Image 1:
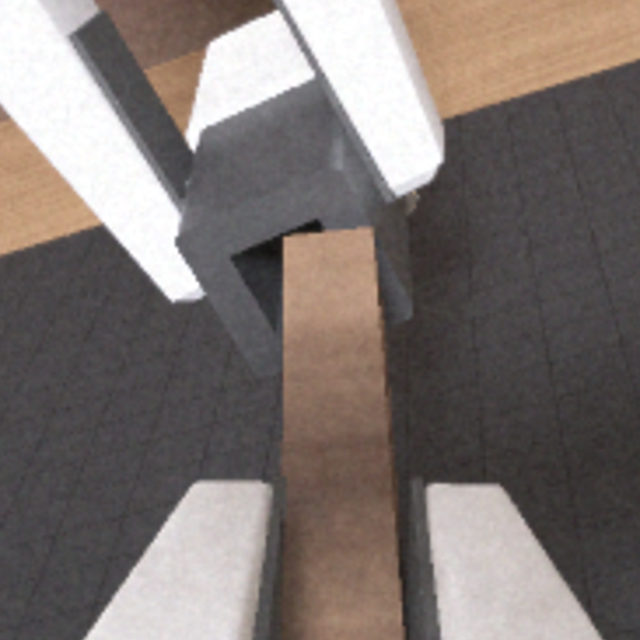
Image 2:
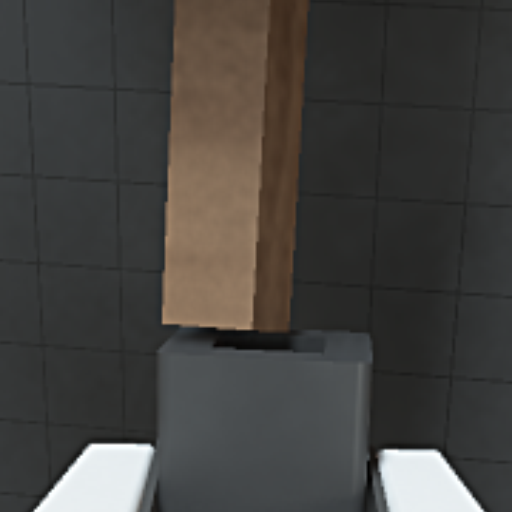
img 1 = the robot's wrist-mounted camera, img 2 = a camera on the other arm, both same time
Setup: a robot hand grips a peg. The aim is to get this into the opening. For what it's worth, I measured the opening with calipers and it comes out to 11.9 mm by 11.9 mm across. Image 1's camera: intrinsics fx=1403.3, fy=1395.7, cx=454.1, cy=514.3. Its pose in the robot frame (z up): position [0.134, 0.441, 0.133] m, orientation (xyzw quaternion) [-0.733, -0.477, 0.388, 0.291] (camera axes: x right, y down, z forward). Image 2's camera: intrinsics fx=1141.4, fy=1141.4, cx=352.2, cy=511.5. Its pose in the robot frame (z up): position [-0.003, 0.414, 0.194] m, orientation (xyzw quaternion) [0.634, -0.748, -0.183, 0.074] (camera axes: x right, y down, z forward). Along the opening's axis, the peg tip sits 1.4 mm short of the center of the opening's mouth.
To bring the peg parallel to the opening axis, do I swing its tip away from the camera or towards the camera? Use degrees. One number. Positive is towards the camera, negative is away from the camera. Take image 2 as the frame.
-7
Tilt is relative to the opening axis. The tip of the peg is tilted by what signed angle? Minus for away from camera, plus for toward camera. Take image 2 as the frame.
+7°
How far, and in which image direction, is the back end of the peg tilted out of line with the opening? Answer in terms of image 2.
2° to the right
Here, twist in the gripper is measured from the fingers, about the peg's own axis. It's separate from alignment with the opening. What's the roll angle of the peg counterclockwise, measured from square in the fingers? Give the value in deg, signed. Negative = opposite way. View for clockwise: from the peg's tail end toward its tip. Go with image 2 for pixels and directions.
7
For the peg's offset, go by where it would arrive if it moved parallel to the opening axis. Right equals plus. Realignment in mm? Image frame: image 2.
4.9 mm
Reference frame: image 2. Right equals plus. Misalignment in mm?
-4.9 mm
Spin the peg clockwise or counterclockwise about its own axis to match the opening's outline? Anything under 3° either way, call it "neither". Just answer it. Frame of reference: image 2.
counterclockwise
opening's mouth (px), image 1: (296, 277)
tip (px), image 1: (333, 268)
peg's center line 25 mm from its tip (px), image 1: (339, 403)
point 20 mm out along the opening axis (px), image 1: (290, 364)
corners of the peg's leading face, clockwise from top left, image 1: (283, 236), (372, 226), (382, 299), (296, 308)
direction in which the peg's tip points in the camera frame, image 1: [-0.08, -0.70, 0.71]
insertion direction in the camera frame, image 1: [-0.05, -0.61, 0.79]
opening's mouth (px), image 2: (271, 342)
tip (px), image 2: (227, 327)
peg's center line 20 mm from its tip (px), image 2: (236, 139)
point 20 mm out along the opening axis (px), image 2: (276, 152)
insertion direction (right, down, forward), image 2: [-0.05, 0.96, 0.29]
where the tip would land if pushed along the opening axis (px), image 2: (226, 339)
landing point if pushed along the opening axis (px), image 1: (333, 263)
